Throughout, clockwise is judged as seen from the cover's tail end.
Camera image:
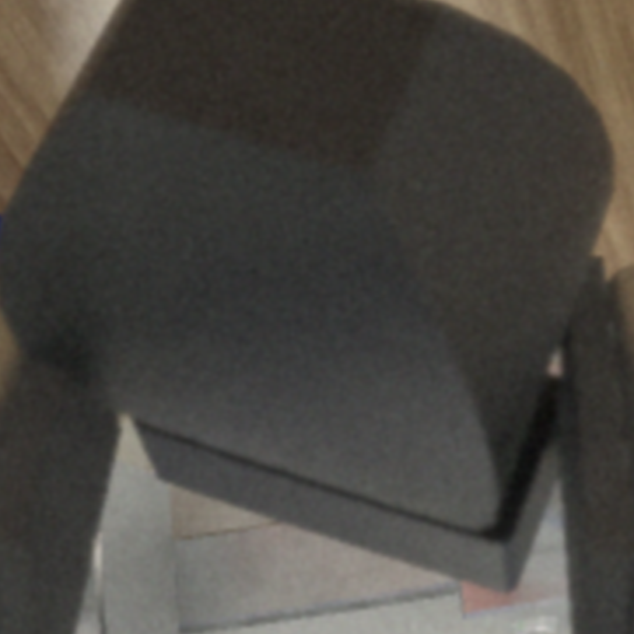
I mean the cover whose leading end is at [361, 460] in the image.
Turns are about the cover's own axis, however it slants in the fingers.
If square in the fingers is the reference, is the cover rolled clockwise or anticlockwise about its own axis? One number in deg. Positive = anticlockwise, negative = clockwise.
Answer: -20
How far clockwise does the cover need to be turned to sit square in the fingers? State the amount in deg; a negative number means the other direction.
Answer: -20
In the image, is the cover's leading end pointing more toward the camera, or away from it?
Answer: away
